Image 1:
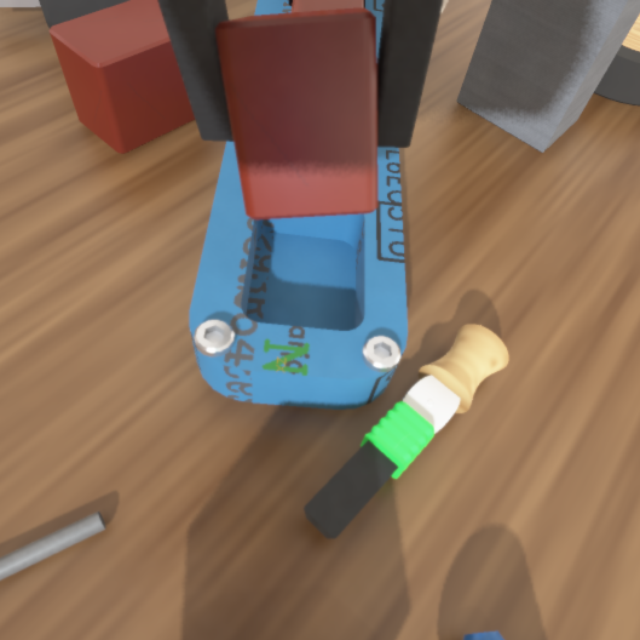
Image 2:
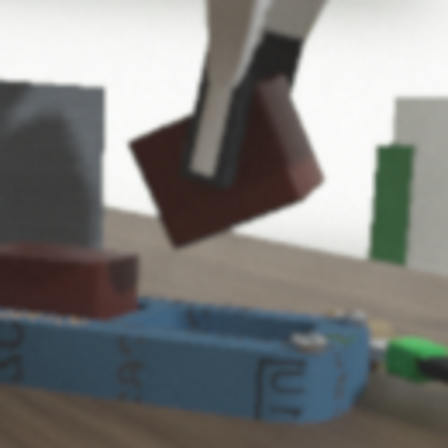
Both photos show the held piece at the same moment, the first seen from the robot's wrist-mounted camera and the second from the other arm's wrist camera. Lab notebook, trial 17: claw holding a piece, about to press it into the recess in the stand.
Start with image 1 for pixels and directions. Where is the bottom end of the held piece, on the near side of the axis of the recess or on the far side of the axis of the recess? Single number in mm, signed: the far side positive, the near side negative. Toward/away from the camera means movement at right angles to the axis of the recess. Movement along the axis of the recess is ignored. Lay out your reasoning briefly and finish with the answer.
Image 1: leading end at (315, 186), recess at (307, 257)
Image 2: leading end at (251, 216), recess at (225, 323)
Let g be the gap along the axis, d the offset away from image 1's camera, and s the offset to the right in image 1
s ≈ 0.0 mm
In image 1 it looks 11.4 mm out along the axis: 0.67 g + 0.74 d = 11.4
In image 2 it looks 21.2 mm out along the axis: 0.98 g + 0.07 d + 0.17 s = 21.2
Solving: g = 22.0 mm, d = -4.5 mm
So: -4.5
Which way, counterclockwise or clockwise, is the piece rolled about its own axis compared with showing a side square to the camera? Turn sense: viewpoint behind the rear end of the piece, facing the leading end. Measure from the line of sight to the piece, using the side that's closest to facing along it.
clockwise
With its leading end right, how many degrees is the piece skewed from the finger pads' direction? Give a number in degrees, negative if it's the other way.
5
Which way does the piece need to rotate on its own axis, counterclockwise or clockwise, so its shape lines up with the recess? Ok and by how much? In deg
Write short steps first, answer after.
Across its leading end, its midline runs from (262, 189) to (370, 182)
Matched to the recess, that would run from (262, 189) to (370, 183)
So it's rolled about 0°
So: 0 deg
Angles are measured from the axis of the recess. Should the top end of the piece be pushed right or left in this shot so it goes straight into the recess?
Right.
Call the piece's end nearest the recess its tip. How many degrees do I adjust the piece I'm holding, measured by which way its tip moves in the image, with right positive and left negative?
-12°
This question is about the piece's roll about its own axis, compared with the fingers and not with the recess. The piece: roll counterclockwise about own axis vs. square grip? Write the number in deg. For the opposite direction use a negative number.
0
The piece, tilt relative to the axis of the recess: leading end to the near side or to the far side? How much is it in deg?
near side, 24 deg
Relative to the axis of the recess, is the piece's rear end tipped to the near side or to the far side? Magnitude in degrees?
far side, 24 deg
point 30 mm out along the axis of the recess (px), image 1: (323, 123)
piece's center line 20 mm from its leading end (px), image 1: (304, 40)
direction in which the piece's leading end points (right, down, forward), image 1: [0.06, 0.81, 0.58]
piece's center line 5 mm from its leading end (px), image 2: (241, 192)
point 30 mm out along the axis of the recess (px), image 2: (232, 173)
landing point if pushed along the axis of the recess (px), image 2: (246, 326)
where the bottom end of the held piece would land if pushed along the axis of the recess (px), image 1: (305, 274)
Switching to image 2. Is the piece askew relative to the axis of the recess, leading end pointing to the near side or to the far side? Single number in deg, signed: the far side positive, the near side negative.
3
